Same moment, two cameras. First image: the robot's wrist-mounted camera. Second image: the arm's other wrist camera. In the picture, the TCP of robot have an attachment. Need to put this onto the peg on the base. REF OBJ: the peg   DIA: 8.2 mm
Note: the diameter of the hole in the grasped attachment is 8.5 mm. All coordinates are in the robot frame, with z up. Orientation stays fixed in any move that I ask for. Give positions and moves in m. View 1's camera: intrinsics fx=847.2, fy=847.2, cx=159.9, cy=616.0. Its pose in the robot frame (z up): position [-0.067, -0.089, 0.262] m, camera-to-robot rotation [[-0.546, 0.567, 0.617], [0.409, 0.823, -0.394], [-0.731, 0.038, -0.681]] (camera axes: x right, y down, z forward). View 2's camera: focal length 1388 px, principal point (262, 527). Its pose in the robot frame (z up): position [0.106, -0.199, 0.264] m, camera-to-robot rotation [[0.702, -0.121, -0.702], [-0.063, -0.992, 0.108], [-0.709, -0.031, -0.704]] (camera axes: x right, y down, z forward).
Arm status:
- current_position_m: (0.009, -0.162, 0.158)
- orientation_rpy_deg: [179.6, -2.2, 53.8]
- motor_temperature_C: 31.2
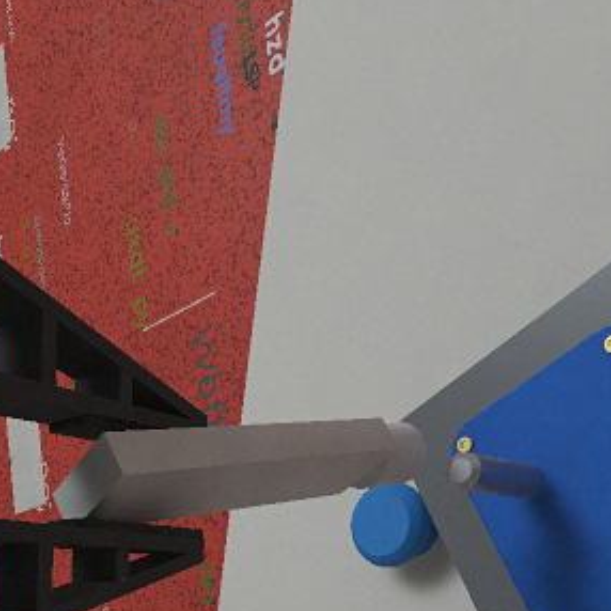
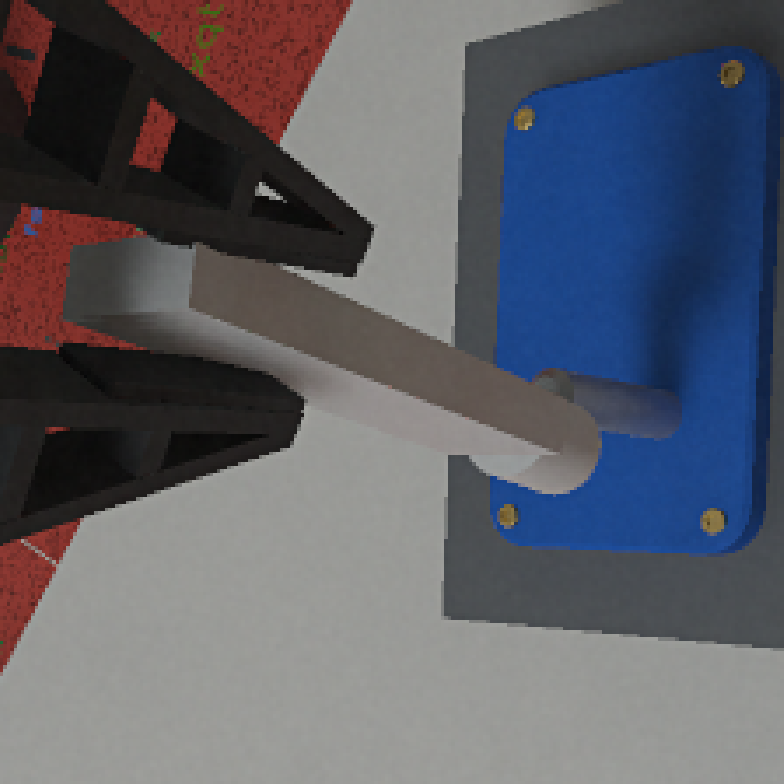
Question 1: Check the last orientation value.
[179.6, -2.2, 53.8]
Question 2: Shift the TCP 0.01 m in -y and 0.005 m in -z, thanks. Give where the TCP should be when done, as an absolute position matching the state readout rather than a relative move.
(0.009, -0.172, 0.153)
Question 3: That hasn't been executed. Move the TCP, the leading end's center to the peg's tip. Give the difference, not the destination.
(-0.006, 0.010, -0.007)
